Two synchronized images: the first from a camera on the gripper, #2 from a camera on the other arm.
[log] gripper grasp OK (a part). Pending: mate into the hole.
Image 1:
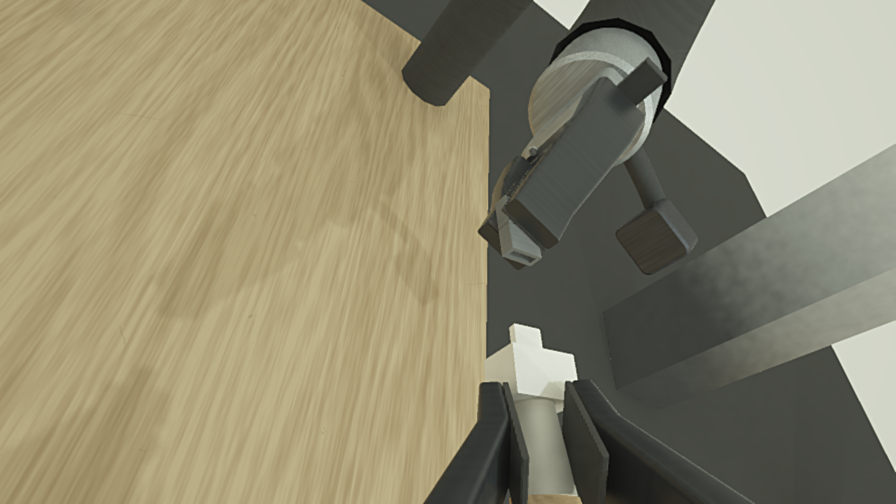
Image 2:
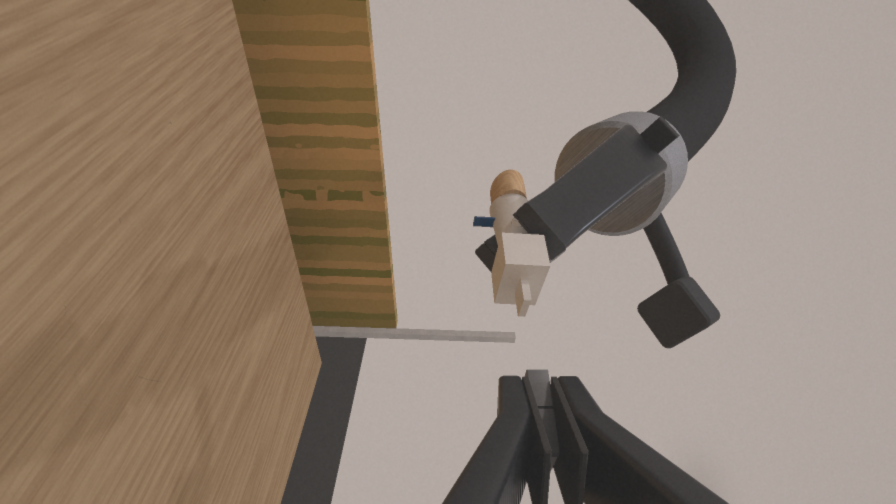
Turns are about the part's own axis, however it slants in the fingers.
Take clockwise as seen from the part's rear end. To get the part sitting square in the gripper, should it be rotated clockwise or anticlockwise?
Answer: anticlockwise
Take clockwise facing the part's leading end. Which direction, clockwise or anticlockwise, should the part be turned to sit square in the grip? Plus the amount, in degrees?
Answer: clockwise, 28 degrees
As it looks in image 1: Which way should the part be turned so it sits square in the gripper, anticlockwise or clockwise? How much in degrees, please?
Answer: anticlockwise, 28 degrees
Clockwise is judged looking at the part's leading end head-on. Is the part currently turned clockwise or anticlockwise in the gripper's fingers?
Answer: anticlockwise
